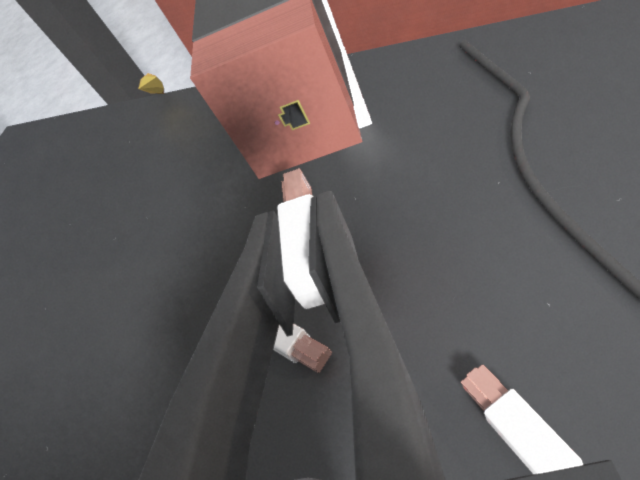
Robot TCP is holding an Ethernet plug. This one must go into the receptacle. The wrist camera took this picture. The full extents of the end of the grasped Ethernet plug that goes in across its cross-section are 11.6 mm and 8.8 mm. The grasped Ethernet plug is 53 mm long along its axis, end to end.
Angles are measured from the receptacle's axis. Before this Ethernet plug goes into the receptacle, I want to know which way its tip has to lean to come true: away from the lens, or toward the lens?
Away from the lens
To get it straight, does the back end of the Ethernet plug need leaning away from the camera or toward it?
Toward the camera
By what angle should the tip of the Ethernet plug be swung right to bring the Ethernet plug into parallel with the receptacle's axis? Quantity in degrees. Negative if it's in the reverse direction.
1
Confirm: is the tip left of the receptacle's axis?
Yes
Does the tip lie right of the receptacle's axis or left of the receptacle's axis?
Left
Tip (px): (297, 180)
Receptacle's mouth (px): (295, 115)
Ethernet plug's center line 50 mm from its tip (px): (311, 292)
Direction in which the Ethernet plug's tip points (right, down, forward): [-0.12, -0.79, 0.60]
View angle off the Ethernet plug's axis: 46 degrees
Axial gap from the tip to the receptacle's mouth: 40 mm
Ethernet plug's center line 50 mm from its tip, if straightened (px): (309, 290)
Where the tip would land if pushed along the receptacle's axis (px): (290, 115)
